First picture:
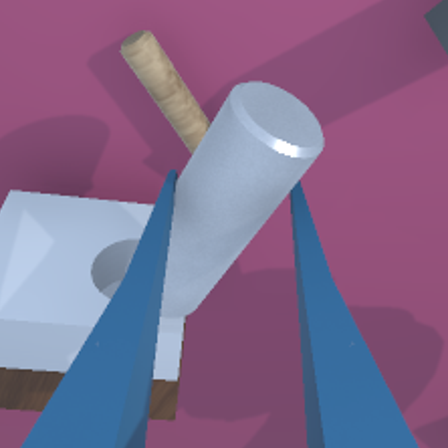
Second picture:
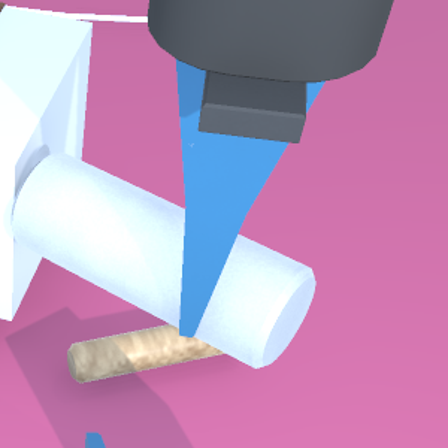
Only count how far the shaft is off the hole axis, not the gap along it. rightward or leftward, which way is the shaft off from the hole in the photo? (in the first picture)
rightward
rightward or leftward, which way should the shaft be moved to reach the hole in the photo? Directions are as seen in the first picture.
leftward
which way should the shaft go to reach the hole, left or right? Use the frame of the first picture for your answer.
left
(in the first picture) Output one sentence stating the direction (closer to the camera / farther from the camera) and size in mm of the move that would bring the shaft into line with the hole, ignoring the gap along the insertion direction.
Move it 10.8 mm farther from the camera.
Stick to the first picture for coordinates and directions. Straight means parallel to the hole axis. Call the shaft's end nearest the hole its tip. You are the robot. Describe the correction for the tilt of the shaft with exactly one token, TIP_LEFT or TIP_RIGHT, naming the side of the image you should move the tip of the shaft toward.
TIP_RIGHT
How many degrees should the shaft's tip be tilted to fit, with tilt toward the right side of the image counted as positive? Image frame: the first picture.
20°
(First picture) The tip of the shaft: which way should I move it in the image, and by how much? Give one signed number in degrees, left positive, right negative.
-20°
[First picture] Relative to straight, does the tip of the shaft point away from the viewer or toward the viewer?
away
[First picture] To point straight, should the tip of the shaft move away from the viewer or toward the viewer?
toward
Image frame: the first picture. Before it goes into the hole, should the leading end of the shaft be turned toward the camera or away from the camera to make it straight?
toward
